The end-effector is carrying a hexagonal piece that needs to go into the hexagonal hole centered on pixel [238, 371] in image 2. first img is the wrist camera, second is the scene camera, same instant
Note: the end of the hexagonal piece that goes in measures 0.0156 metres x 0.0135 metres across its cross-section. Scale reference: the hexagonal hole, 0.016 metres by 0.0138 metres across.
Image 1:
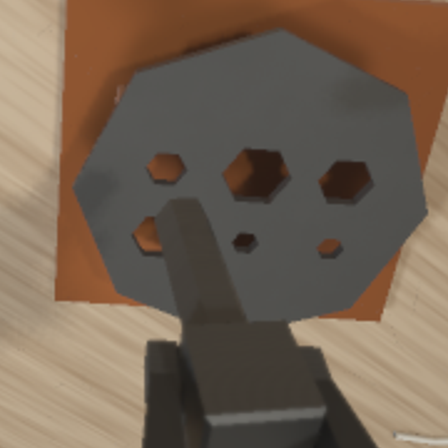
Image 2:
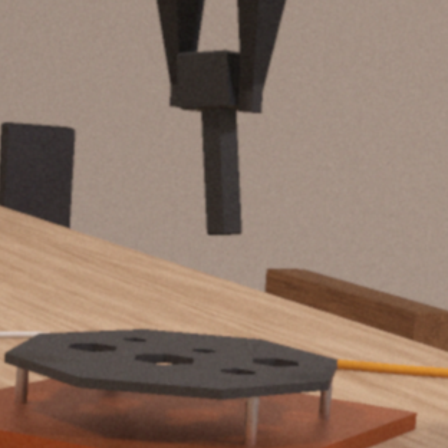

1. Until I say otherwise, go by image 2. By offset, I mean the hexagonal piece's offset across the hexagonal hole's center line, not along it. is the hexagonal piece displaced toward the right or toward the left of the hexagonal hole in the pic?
toward the left

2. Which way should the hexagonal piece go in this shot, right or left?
It should go right.

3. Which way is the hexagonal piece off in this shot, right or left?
It's off to the left.

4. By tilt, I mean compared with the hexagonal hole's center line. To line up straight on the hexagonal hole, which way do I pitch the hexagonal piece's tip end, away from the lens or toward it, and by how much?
Away from the lens, 5°

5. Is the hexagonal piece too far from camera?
No

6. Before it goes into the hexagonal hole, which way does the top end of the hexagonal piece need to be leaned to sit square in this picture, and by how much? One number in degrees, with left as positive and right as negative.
-7°

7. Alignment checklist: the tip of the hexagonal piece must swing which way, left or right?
left

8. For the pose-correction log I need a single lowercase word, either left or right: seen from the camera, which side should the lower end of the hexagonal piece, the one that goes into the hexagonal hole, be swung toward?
left
